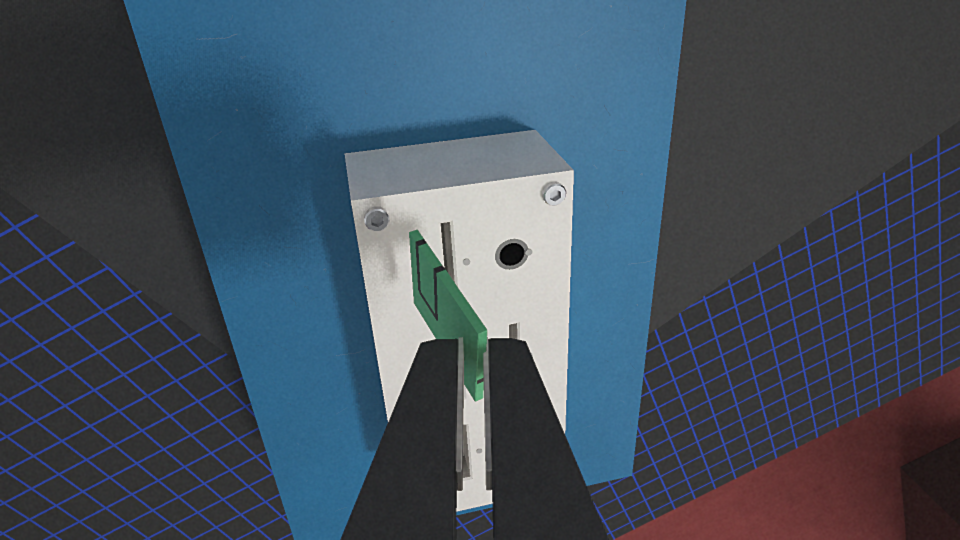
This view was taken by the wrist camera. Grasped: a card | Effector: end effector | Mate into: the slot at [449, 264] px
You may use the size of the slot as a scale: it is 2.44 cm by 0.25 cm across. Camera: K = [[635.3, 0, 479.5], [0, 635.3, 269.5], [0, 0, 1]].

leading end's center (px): (415, 267)
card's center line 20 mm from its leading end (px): (454, 327)
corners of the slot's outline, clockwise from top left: (440, 224), (450, 222), (456, 301), (447, 302)
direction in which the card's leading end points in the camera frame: [-0.48, -0.65, 0.59]
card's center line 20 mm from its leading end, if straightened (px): (428, 315)
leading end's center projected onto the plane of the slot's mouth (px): (406, 235)
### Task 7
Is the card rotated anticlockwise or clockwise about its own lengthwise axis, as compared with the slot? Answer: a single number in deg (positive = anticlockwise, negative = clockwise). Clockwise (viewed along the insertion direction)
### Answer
1
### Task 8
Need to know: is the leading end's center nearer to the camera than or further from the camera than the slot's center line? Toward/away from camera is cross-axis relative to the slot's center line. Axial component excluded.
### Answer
nearer
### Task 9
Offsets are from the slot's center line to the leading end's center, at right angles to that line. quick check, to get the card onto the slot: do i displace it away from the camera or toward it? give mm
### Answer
away from the camera, 12 mm
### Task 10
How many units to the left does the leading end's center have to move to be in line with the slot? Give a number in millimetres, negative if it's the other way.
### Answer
-8
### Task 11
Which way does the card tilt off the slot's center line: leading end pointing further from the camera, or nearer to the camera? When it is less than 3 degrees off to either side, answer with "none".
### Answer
nearer
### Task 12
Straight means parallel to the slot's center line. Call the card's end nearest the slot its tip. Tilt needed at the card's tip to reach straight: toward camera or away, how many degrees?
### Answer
Away, 18°
